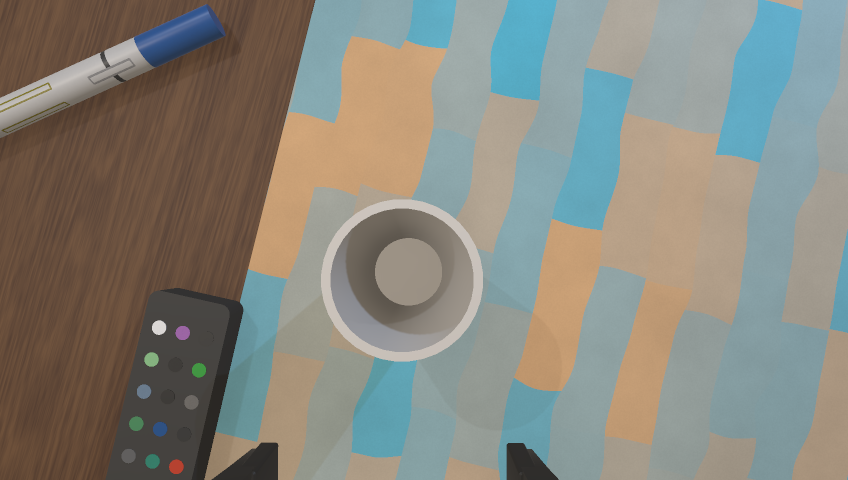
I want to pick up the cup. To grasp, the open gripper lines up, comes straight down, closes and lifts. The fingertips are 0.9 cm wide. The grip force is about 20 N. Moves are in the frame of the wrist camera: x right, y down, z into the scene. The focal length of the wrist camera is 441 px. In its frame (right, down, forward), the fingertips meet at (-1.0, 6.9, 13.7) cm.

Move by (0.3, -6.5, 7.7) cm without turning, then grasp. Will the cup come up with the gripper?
Yes

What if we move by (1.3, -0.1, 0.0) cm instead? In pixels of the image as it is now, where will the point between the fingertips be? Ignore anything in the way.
(434, 458)
